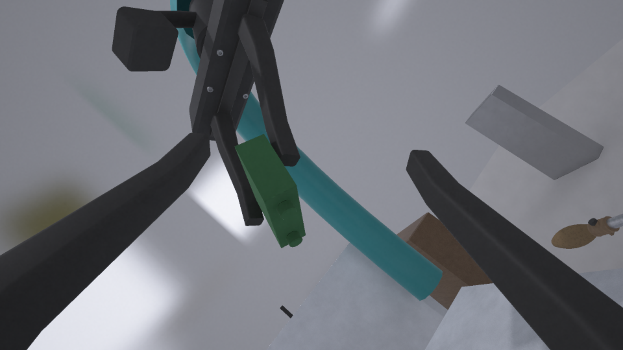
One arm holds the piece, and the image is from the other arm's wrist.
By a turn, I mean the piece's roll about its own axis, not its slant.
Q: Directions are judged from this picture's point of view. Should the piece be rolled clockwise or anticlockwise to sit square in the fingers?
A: Clockwise

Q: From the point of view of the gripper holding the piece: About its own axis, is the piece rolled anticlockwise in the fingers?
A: No
